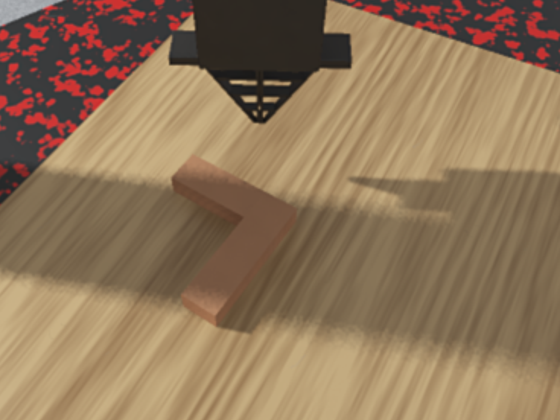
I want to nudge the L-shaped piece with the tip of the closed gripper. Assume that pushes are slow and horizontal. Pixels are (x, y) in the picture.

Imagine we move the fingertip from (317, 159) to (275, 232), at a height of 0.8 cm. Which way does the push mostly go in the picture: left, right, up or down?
down

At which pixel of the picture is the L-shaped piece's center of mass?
(232, 229)

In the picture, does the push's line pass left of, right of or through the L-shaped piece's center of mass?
Right of it

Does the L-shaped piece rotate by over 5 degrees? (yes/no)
yes
